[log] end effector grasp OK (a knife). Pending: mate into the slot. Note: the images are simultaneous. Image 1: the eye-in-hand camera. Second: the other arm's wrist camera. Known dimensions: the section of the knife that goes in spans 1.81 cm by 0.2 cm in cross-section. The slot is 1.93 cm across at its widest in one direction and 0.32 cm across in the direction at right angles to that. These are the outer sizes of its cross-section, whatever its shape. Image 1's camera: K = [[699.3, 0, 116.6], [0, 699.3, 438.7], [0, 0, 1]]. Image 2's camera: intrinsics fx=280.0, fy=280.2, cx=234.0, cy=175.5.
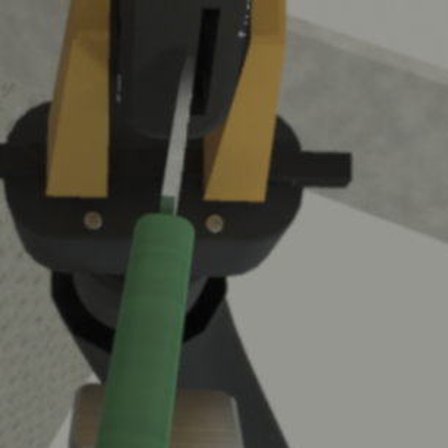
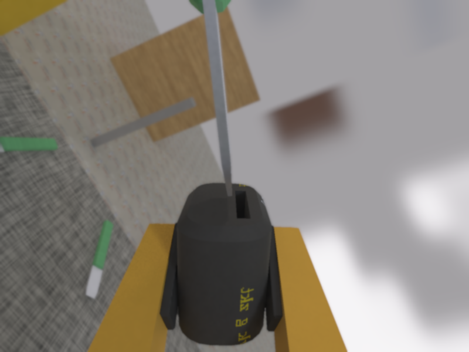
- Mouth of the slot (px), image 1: [204, 65]
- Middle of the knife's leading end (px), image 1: [186, 95]
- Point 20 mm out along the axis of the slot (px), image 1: [212, 126]
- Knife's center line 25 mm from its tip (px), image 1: [172, 189]
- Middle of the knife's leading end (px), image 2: [229, 183]
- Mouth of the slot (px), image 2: [241, 202]
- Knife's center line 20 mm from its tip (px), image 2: [220, 99]
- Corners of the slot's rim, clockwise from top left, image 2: [235, 190], [245, 190], [250, 218], [236, 218]
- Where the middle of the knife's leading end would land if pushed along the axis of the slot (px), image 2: [228, 206]
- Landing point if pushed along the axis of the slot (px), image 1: [184, 78]
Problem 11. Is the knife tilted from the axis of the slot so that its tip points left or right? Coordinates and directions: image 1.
Right
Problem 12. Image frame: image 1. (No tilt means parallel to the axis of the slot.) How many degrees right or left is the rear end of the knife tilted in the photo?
9° left.
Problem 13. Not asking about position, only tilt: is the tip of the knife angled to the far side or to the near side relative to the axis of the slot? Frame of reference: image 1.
Near side
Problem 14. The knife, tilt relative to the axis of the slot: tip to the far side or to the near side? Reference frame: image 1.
Near side
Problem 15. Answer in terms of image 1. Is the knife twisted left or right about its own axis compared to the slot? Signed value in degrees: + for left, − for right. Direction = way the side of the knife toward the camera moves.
0
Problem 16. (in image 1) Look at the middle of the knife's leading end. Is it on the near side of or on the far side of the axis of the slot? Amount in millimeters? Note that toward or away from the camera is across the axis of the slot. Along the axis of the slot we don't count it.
1.8 mm to the far side
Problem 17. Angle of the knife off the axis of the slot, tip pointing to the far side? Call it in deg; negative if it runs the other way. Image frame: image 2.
5
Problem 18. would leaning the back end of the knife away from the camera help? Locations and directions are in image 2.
yes
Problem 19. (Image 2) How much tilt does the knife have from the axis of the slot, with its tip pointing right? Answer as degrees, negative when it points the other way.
7
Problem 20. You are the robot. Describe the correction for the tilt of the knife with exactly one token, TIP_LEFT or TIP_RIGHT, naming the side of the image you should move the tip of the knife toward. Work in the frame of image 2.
TIP_LEFT
